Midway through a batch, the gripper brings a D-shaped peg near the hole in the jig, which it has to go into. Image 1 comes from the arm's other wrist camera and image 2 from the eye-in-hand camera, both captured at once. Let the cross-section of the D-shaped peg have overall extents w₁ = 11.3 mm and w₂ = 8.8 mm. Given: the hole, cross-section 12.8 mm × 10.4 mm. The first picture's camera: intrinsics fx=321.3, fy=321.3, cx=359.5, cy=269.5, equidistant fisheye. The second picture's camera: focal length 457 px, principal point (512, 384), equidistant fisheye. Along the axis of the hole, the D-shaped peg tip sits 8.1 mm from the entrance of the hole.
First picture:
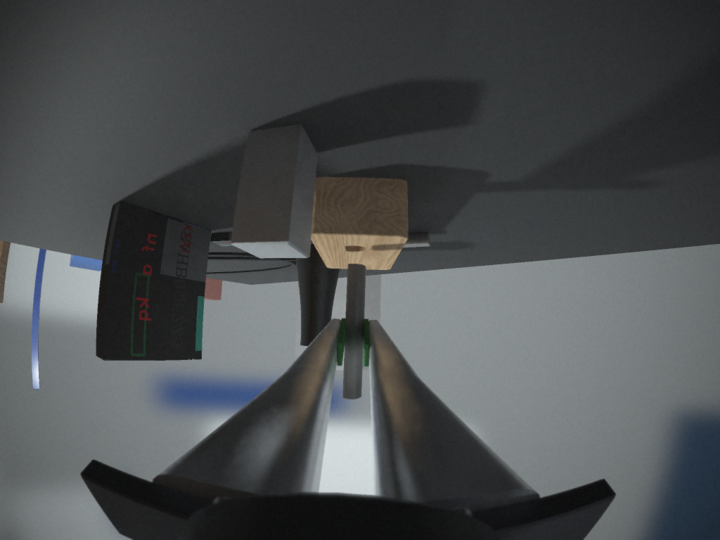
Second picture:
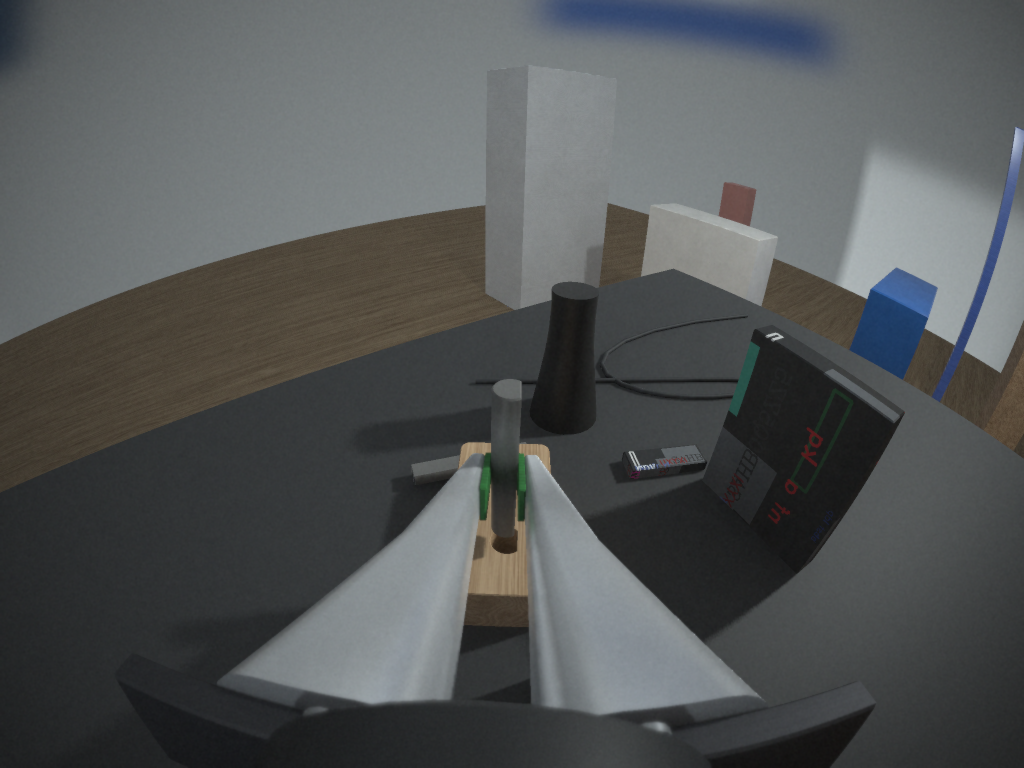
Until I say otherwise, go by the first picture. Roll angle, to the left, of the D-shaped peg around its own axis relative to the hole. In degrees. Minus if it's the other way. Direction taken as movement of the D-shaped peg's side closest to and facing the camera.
0
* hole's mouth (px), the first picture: (354, 249)
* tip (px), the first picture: (354, 265)
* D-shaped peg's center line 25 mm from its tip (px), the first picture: (352, 317)
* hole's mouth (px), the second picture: (506, 540)
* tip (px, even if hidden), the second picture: (505, 526)
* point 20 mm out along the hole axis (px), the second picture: (507, 507)
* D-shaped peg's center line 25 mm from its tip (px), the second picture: (507, 481)
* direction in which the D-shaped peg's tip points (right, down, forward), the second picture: [-0.03, 0.83, 0.56]
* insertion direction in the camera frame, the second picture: [-0.02, 0.83, 0.56]
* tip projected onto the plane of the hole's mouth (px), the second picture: (505, 539)
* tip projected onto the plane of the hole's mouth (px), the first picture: (355, 249)
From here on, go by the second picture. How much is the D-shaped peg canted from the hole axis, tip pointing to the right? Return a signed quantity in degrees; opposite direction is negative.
0
